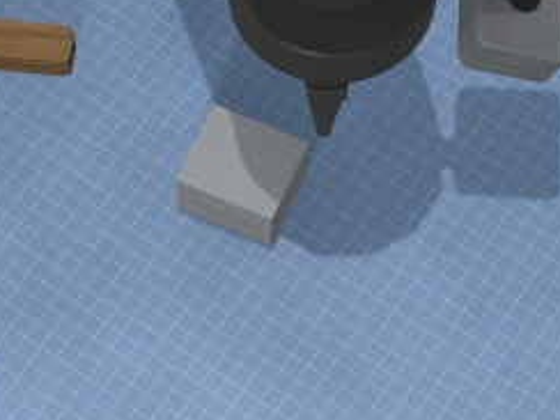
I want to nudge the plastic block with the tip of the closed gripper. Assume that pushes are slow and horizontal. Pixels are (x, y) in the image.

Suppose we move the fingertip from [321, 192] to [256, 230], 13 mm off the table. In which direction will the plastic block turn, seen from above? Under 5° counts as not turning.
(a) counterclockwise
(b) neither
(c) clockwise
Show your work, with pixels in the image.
In the image, it goes mostly left.
The center of mass is at [242, 175].
The push's line passes below the center of mass.
Pushing left, below the center of mass, turns it clockwise.
Answer: c
